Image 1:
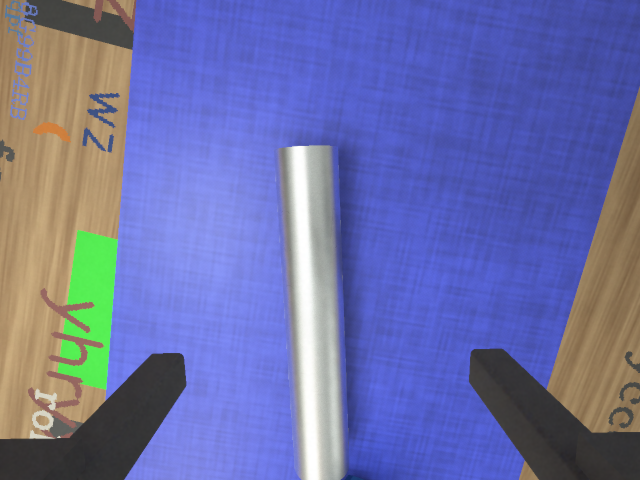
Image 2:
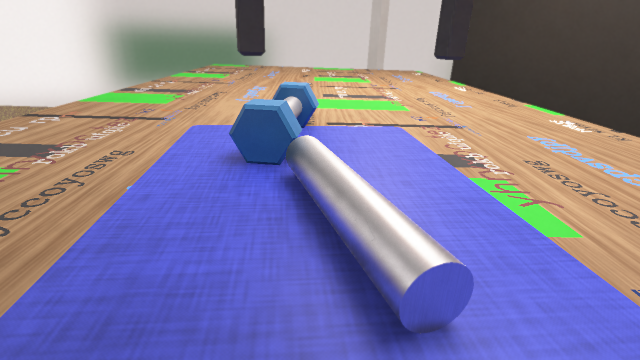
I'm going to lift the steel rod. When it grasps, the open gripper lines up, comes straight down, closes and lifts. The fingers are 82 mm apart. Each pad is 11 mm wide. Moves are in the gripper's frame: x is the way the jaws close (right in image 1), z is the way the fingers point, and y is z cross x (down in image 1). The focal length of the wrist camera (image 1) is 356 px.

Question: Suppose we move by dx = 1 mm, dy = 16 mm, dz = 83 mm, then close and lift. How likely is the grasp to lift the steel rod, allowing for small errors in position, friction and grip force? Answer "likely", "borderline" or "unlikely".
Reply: likely
